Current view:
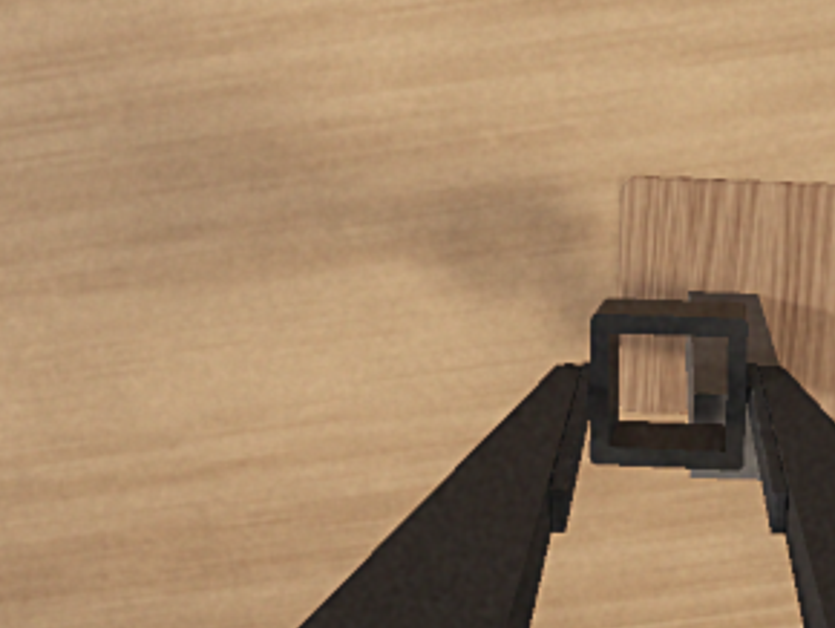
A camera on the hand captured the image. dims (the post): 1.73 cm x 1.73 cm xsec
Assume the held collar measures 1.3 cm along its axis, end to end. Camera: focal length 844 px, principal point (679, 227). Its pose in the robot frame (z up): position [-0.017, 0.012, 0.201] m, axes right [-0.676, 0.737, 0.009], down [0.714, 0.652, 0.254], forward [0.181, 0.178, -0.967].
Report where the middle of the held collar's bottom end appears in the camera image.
(673, 370)
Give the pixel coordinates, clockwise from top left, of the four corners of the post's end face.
(694, 393), (789, 396), (782, 481), (690, 477)
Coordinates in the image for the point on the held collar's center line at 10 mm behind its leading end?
(668, 387)
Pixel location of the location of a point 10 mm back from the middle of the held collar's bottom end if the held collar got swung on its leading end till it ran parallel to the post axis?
(673, 395)
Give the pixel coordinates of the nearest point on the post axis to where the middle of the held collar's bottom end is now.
(740, 448)
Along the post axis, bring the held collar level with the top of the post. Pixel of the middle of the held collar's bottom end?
(673, 361)
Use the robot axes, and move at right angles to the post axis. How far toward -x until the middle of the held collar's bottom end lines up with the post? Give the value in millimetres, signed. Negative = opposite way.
-3
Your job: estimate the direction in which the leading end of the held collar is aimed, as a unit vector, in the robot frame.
[0.05, 0.14, -0.99]
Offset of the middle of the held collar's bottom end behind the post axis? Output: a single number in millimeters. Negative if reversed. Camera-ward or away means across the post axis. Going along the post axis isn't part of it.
-16
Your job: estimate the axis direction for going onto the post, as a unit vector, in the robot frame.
[0.00, 0.00, -1.00]
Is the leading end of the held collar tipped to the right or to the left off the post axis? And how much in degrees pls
right, 3 degrees
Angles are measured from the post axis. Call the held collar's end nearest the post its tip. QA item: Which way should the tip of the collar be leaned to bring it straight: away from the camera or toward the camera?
The tip should be leaned 8° toward the camera.
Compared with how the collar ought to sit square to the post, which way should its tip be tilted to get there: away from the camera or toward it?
Toward it
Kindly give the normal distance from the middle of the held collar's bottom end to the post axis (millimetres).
20 mm
